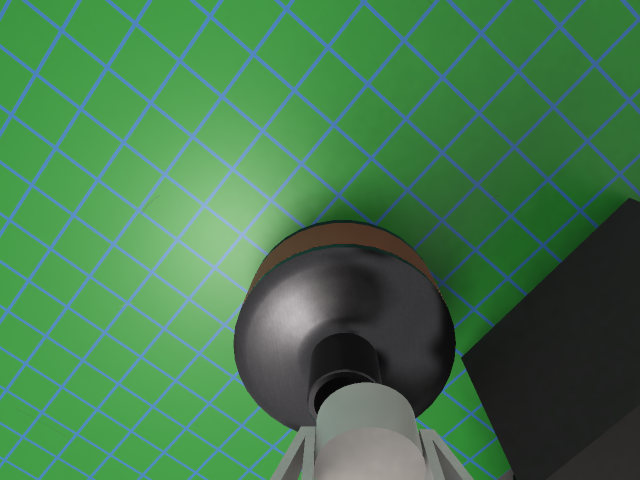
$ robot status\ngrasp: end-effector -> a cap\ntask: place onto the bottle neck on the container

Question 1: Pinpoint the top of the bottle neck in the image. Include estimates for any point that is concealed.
(345, 403)
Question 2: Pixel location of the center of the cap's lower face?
(365, 422)
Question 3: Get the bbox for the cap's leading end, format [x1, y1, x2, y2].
[316, 381, 414, 460]
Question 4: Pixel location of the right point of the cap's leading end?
(414, 420)
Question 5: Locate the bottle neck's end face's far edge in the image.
(347, 435)
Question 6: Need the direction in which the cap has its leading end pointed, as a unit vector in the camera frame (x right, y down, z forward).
[0.03, -0.35, 0.93]
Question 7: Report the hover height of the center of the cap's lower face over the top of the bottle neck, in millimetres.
6.7
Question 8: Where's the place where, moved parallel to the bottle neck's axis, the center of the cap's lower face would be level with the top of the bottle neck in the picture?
(364, 404)
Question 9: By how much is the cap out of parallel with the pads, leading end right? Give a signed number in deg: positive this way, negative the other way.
0
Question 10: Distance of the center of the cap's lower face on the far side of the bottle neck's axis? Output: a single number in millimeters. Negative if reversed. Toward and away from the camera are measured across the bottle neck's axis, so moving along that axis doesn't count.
0.6
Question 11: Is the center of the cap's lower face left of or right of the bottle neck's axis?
right
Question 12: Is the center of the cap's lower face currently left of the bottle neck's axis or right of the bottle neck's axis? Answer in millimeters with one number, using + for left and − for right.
-4.7
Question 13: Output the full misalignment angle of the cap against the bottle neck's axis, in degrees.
1
